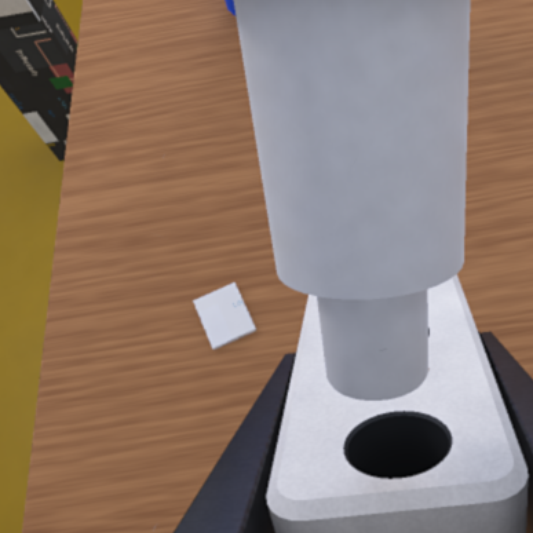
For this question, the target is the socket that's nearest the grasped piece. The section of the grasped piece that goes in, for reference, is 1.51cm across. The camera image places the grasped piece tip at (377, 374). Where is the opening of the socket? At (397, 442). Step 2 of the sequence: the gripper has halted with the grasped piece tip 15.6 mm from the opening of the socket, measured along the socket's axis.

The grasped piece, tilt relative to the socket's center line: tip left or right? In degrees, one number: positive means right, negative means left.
-3
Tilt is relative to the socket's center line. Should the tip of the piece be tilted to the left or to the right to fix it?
The tip should be tilted to the right.
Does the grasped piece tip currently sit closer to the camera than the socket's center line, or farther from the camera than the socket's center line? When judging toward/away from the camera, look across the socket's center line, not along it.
closer
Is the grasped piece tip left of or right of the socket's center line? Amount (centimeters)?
left, 0.2 cm
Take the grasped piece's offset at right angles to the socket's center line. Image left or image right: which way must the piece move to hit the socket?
Image right
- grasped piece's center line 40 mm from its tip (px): (357, 64)
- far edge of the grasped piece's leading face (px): (375, 351)
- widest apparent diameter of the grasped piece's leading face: 97 px
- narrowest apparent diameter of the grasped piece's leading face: 49 px
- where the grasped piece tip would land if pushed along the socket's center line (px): (388, 455)
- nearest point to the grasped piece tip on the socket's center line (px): (387, 361)
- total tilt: 3 deg
